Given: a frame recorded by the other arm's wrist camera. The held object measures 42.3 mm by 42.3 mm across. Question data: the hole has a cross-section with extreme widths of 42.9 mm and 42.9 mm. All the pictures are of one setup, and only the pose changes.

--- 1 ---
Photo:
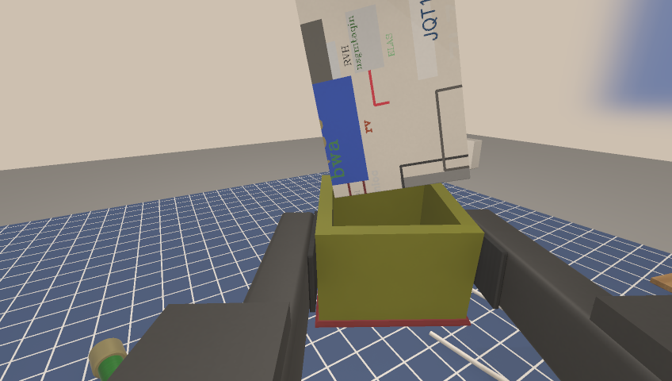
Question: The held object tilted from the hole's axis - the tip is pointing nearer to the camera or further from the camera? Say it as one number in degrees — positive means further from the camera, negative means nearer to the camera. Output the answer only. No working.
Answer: -7.9
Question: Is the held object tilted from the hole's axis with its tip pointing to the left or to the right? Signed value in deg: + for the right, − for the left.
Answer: 12.0
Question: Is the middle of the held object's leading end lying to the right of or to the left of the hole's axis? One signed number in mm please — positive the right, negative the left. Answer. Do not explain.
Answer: 4
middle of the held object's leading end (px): x=397, y=174
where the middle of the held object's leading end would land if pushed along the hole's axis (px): x=395, y=197

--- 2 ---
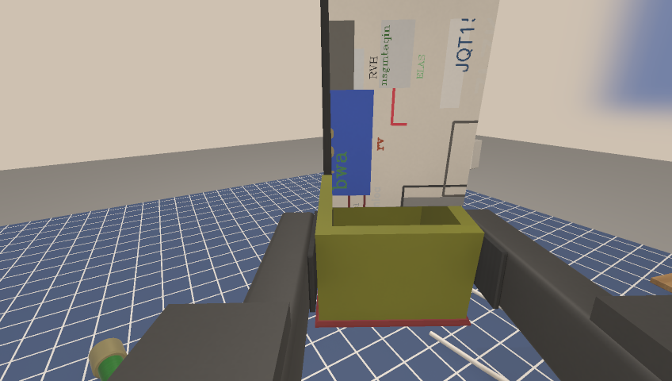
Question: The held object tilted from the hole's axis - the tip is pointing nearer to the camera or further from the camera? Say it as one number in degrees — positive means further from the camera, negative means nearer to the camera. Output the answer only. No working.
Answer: 0.0
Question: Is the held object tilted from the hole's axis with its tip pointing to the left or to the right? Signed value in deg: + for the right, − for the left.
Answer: 0.0
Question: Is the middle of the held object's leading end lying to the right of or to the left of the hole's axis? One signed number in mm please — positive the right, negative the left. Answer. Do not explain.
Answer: 0
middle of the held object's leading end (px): x=387, y=182
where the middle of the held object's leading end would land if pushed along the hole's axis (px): x=386, y=197

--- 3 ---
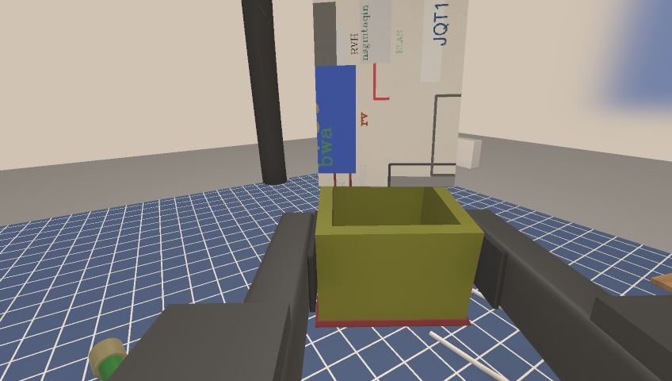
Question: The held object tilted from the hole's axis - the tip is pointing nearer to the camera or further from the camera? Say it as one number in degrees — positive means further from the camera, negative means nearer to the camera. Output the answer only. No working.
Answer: -9.9
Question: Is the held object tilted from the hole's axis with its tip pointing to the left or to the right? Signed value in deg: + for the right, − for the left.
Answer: 2.0
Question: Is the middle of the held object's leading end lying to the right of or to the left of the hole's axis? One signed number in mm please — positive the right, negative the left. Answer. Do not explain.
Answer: -2
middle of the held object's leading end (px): x=381, y=174
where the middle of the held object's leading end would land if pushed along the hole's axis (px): x=380, y=197
